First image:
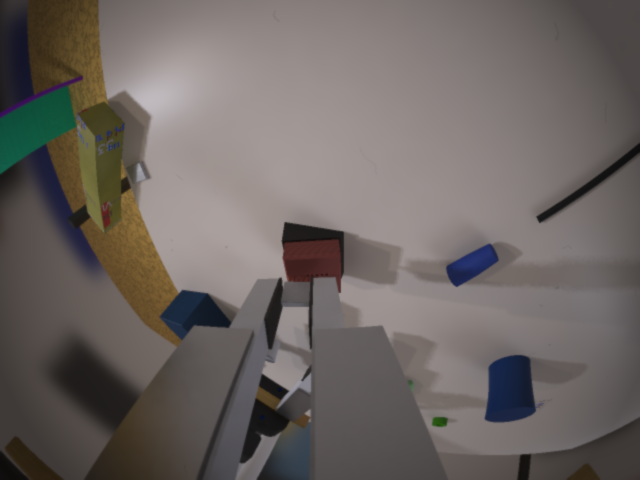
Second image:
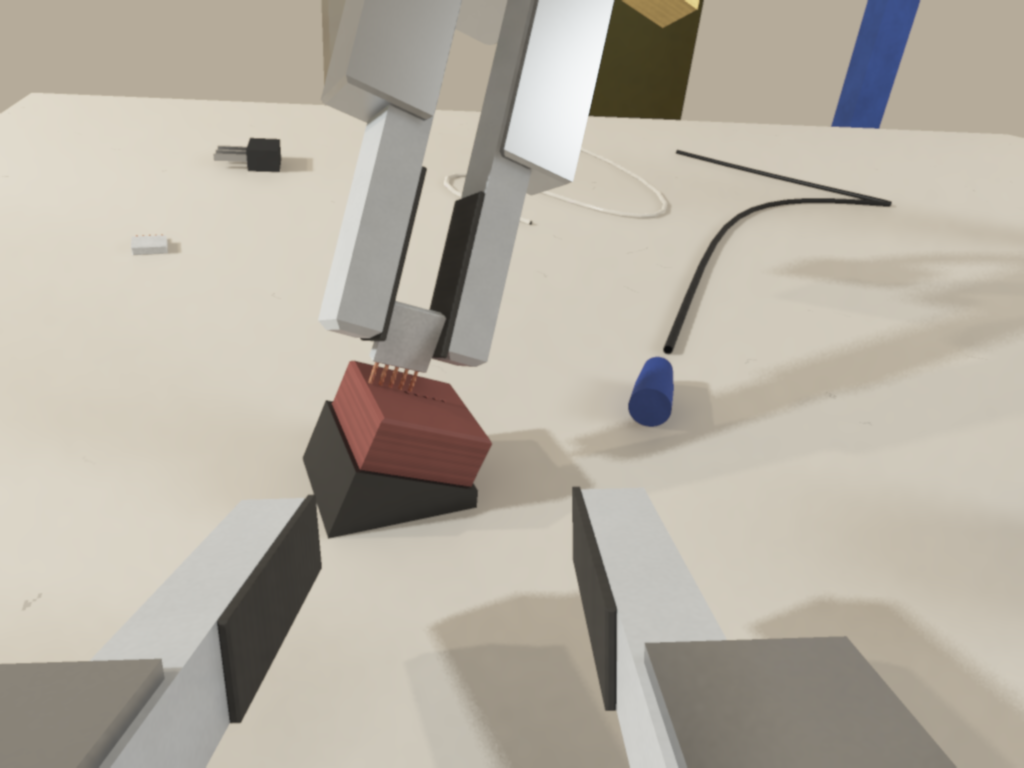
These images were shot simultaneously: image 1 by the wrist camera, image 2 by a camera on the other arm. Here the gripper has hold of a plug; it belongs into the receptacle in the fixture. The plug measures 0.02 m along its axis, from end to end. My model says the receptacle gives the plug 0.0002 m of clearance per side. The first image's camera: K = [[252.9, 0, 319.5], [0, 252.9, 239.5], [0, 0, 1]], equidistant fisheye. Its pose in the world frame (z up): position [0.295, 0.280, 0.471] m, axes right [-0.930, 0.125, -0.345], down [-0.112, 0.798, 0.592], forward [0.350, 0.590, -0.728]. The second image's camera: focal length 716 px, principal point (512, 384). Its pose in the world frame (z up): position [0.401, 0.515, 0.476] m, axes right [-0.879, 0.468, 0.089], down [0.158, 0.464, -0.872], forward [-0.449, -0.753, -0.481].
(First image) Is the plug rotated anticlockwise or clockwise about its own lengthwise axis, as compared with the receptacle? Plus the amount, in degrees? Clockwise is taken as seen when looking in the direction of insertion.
clockwise, 3°

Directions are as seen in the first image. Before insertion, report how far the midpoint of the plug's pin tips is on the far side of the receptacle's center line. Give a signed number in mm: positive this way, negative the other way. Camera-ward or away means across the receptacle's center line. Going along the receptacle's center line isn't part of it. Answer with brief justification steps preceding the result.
The first image: leading end at (298, 276), receptacle at (317, 275)
The second image: leading end at (390, 386), receptacle at (425, 396)
Let g be the gap along the axis, d the offset away from the first image's camera, and s the offset to the right in the first image
s ≈ -9.7 mm
In the first image it looks 0.5 mm out along the axis: 0.72 g + 0.7 d + 0.03 s = 0.5
In the second image it looks -1.3 mm out along the axis: 0.93 g - 0.33 d + 0.14 s = -1.3
Solving: g = 0.3 mm, d = 0.8 mm
Answer: 0.8

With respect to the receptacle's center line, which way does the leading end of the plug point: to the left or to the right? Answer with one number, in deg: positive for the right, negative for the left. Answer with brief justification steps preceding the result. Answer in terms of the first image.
Leading end at (298, 276)
20 mm back along its center line: (295, 304)
If it were straight, that would be at (297, 306)
The difference has a component of 1.9 px to the left
At about 2.11 px/mm, that's 1.9 / 2.11 = 0.9 mm
Its rear end leans asin(0.9 / 20) = 3° that way, so its leading end points to the right
Answer: 3
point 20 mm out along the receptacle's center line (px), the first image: (317, 305)
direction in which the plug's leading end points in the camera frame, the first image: [0.01, -0.54, 0.84]
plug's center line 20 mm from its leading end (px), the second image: (417, 309)
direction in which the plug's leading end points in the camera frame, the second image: [-0.35, 0.90, 0.25]
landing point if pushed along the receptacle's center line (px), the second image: (389, 388)
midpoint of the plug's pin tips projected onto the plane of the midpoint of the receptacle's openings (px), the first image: (298, 276)

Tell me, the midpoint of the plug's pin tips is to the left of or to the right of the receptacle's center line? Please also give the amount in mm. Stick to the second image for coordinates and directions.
left, 8.7 mm

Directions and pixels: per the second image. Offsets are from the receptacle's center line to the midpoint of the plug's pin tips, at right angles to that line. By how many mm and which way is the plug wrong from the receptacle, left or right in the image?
8.7 mm left
